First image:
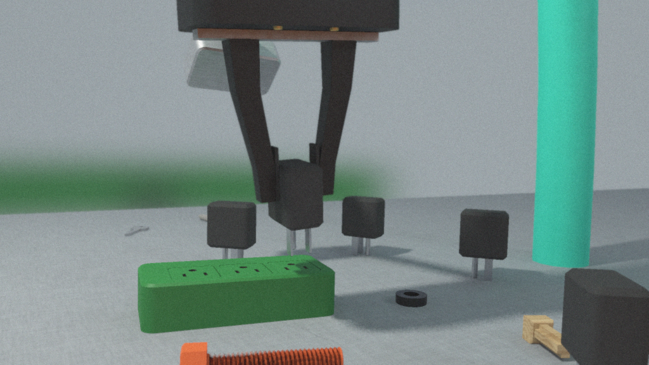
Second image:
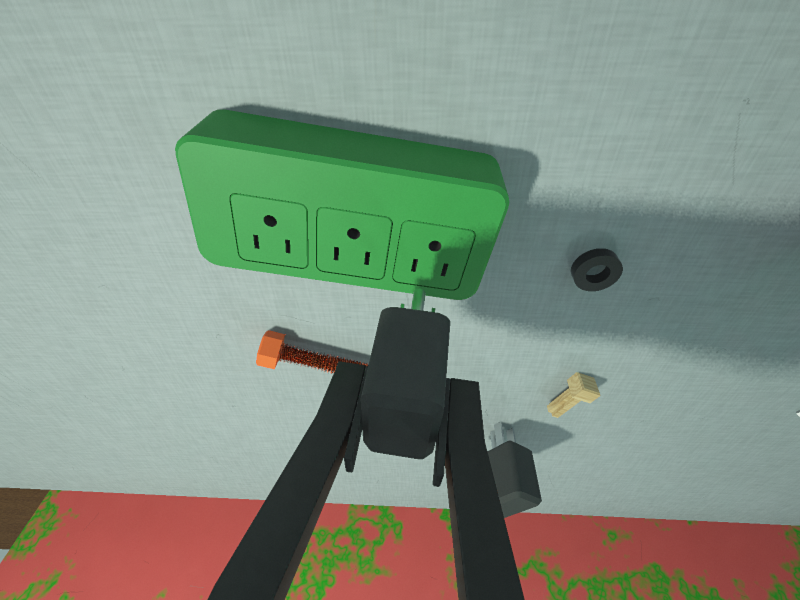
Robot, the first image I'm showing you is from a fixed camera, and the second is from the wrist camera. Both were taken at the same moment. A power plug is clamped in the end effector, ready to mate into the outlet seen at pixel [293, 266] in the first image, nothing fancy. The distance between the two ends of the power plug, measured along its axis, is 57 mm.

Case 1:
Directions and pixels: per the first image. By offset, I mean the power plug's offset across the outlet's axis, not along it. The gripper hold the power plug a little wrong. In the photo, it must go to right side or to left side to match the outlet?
Left side
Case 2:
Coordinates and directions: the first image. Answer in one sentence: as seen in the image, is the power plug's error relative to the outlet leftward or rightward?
Its error is rightward.
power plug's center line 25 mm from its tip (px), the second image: (411, 352)
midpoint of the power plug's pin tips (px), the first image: (296, 251)
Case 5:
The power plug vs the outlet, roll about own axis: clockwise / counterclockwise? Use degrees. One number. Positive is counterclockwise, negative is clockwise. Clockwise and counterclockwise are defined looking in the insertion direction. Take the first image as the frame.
5.4
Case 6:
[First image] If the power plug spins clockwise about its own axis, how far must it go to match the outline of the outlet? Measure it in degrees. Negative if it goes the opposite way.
5.4
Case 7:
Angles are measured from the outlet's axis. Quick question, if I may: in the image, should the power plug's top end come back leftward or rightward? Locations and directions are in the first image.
It should come back 2.7° rightward.
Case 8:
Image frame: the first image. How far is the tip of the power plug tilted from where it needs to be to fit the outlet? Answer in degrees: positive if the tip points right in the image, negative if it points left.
+2.7°
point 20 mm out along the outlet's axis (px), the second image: (432, 290)
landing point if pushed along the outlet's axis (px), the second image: (419, 281)
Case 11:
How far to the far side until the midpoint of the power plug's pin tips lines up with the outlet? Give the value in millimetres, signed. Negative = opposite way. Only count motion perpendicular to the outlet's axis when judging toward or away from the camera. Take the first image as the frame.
13.5
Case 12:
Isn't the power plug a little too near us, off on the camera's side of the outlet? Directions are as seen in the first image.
Yes
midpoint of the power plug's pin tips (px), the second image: (418, 301)
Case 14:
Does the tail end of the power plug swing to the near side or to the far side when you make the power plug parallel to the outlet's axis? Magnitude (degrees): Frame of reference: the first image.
far side, 6.4°
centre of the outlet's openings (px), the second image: (431, 257)
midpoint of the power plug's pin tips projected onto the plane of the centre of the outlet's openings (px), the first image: (295, 271)
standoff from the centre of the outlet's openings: 12.9 mm
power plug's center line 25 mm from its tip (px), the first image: (295, 213)
